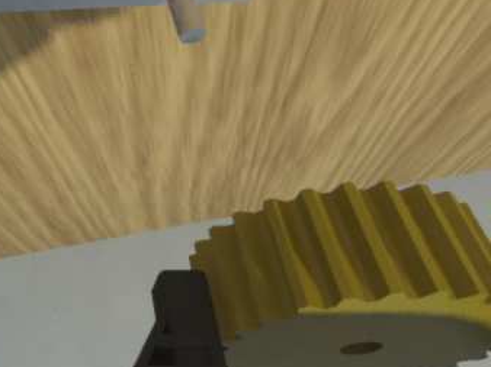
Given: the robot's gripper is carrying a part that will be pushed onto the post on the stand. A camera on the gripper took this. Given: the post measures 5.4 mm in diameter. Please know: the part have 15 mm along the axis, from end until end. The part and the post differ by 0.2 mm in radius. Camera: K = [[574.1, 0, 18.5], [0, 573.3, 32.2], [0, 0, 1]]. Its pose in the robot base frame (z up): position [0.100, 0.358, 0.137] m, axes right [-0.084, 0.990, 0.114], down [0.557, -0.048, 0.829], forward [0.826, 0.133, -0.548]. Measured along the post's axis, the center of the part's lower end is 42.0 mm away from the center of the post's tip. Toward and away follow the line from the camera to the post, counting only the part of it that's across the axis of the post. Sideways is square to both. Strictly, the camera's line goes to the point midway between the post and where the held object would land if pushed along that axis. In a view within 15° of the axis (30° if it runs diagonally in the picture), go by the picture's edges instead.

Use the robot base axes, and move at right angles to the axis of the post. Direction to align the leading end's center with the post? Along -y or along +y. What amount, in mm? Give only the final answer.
-y, 9.2 mm
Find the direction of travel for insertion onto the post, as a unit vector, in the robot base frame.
[0.00, 0.00, -1.00]
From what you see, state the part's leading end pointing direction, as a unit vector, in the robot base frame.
[0.19, 0.13, -0.97]
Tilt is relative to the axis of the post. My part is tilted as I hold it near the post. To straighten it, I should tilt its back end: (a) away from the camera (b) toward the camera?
a
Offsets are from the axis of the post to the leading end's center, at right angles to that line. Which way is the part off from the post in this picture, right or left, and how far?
Right, 8.3 mm
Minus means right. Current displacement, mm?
-8.3 mm
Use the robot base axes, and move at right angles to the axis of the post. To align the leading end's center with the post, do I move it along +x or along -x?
+x
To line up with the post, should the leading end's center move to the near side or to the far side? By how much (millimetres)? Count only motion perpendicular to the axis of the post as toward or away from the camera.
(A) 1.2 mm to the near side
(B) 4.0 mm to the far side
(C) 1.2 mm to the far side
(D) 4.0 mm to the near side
D
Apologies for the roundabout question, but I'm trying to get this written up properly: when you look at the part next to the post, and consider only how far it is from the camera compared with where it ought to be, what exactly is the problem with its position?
It's too far from the camera
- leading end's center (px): (322, 249)
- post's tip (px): (193, 36)
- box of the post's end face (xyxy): [179, 28, 206, 43]
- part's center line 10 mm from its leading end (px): (347, 315)
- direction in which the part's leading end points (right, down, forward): [0.00, -0.71, 0.71]
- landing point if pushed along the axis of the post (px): (237, 31)
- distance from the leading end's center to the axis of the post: 9.2 mm
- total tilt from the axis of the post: 13 deg
